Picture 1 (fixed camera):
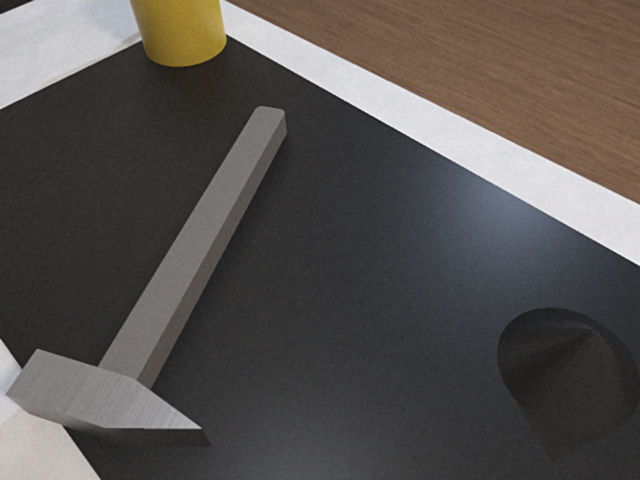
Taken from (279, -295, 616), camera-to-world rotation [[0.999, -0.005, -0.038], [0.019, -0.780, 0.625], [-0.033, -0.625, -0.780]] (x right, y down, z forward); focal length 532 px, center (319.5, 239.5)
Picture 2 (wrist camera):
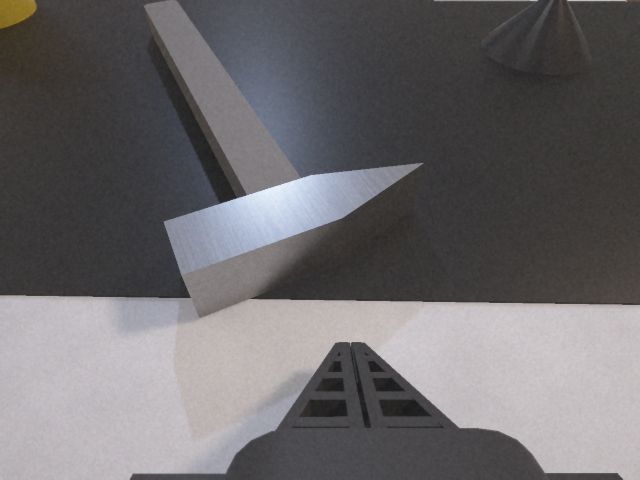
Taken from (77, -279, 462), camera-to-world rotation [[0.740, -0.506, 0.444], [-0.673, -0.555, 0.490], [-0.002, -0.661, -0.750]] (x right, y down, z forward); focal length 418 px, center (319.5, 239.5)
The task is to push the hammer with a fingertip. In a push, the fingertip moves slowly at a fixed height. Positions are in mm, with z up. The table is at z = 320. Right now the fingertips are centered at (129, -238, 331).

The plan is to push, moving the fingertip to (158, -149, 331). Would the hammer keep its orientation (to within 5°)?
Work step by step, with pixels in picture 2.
The push goes from (349, 351) to (261, 184).
In picture 2, it goes mostly up.
The center of mass is at (272, 206). Projected to the push's height, it's at (273, 211).
The push's line passes through the center of mass.
Pushing up, through the center of mass, slides it with almost no turn.
Answer: Yes.

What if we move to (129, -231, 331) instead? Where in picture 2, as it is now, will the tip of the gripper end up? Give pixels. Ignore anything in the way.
(335, 338)

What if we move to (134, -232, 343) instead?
(350, 313)
